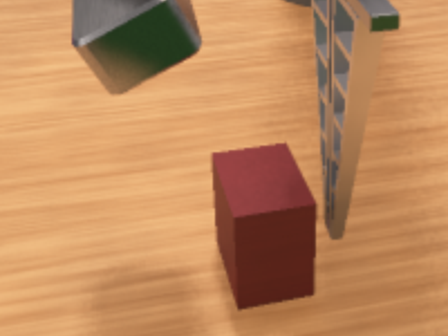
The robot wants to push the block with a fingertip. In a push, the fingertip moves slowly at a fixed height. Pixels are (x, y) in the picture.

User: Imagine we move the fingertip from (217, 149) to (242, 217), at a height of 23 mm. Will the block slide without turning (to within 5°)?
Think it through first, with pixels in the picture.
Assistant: In the picture, it goes mostly down.
The center of mass is at (262, 224).
The push's line passes left of the center of mass.
Pushing down, left of the center of mass, turns it counterclockwise.
Answer: No
